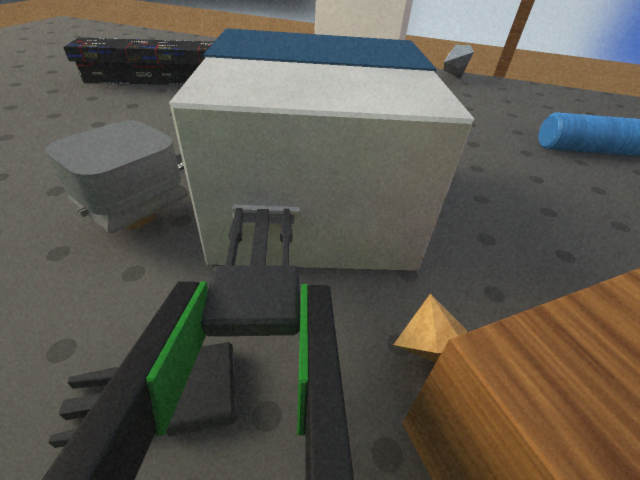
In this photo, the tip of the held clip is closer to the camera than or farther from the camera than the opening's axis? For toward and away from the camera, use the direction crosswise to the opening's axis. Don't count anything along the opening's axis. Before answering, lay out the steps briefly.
Tip at [263, 213], opening at [266, 218]
Gap along the axis ≈ 3.0 mm
Pushed straight in, it lands at [264, 207]
Its miss has a component of 9.9 px closer to the camera
Scale that way ≈ 2.16 px/mm
Offset = 9.9 / 2.16 = 4.6 mm
Answer: closer
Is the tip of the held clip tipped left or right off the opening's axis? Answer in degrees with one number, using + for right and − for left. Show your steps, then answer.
Tip at [263, 213]
30 mm back along its center line: [256, 276]
If it were straight, that would be at [252, 276]
The difference has a component of 4.2 px right
At about 3.51 px/mm, that's 4.2 / 3.51 = 1.2 mm
Its back end leans asin(1.2 / 30) = 2° that way, so its tip points left
Answer: -2
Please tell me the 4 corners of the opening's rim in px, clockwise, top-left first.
[236, 212], [294, 214], [294, 224], [238, 222]
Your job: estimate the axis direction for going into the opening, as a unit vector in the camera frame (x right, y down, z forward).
[-0.02, -0.67, 0.74]
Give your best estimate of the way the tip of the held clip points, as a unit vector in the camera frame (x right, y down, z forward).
[-0.06, -0.67, 0.74]
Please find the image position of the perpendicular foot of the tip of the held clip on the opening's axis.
[265, 223]
